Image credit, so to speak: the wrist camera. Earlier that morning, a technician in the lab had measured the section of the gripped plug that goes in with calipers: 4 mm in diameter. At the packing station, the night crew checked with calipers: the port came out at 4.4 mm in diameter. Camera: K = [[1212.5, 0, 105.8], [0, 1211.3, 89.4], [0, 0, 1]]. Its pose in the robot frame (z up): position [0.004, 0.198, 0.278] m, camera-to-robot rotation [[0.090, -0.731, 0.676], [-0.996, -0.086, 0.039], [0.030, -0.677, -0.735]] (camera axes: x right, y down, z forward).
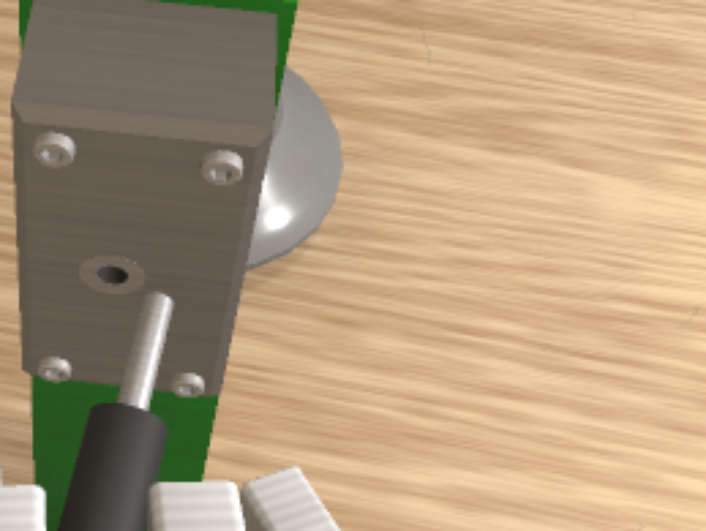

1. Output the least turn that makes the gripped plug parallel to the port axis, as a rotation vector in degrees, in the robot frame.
[0, 4, 7]

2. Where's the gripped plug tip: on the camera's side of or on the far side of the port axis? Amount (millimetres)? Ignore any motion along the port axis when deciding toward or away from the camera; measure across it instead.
2 mm to the camera's side

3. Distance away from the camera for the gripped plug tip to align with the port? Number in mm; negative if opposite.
2

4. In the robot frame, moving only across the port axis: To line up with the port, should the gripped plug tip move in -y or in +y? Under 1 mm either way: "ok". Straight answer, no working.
+y

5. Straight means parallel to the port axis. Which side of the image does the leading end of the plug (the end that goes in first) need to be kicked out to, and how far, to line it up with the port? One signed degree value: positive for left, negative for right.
7.2°

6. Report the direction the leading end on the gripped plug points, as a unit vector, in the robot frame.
[0.99, -0.15, 0.07]

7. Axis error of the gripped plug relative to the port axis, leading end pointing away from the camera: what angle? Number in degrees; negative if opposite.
-3.9

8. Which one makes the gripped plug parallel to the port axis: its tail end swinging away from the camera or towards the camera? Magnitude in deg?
3.9 deg towards

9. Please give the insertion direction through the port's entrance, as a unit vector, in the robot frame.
[1.00, -0.02, 0.00]
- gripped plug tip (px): (159, 297)
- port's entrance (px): (112, 275)
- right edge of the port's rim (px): (128, 276)
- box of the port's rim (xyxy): [96, 265, 128, 284]
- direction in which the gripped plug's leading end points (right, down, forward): [0.24, -0.75, 0.61]
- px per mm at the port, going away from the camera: 4.1
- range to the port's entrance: 16.8 cm
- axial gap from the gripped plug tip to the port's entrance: 4 mm
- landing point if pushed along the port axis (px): (162, 271)
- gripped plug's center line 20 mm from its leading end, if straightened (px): (145, 436)
